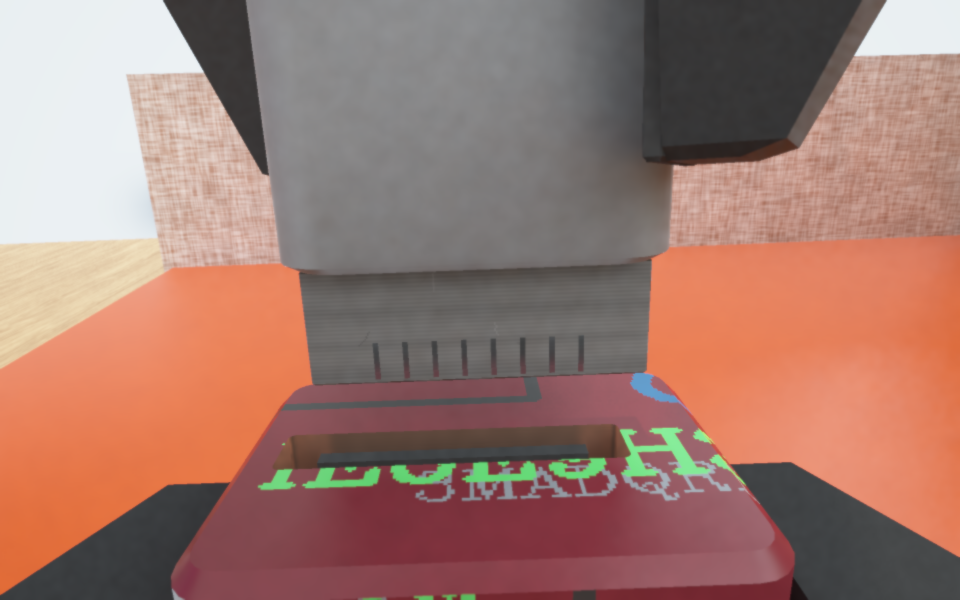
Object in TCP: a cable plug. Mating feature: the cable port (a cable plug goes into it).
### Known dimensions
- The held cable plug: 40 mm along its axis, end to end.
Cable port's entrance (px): [452, 445]
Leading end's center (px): [479, 368]
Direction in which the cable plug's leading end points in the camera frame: [0.03, 0.96, 0.28]
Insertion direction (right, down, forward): [0.03, 0.96, 0.29]
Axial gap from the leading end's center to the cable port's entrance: 5.7 mm
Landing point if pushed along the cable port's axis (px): [481, 422]
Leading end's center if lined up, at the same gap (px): [450, 389]
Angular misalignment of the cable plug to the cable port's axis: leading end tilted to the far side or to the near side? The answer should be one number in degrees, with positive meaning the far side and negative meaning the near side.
0
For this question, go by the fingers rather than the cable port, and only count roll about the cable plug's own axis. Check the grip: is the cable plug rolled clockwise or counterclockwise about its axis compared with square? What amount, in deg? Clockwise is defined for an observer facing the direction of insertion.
31 deg counterclockwise
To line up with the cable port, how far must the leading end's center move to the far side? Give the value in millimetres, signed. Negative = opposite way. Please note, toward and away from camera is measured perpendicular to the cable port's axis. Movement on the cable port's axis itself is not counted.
-4.2
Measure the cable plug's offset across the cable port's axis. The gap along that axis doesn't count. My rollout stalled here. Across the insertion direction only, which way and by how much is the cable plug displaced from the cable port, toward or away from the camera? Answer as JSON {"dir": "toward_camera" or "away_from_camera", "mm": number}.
{"dir": "away_from_camera", "mm": 4.2}
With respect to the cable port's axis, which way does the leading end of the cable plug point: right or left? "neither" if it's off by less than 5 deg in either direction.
neither
